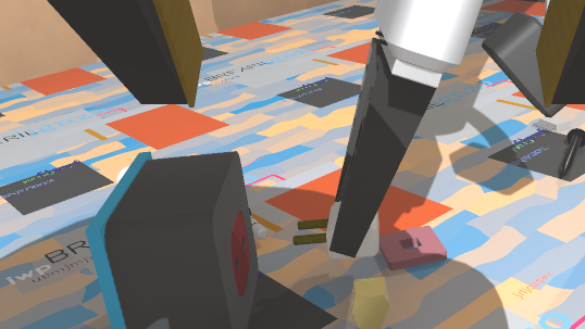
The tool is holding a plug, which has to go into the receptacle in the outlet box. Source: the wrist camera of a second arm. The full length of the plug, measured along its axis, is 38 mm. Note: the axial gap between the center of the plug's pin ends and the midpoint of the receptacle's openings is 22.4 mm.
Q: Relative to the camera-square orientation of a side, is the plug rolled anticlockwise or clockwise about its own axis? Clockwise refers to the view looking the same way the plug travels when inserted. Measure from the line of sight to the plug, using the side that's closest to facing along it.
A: Anticlockwise

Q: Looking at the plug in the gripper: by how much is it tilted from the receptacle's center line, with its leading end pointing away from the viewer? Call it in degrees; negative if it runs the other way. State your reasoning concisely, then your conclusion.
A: If it were straight, the plug would be seen about 83° from end-on
It's seen about 82° from end-on
Its rear end leans 83 - 82 = 1° toward the viewer, so its leading end points away from the viewer
Final answer: 1

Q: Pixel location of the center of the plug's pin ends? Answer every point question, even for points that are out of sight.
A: [295, 232]

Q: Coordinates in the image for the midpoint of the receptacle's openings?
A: [240, 252]

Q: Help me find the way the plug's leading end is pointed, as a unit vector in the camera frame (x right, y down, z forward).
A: [-1.00, 0.09, 0.04]

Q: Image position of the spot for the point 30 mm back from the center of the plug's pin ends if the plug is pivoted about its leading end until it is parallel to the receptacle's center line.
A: [359, 226]

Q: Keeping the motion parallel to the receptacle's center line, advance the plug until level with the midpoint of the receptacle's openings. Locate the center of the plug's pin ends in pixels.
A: [248, 237]

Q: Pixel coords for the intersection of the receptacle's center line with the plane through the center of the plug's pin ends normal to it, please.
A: [291, 247]
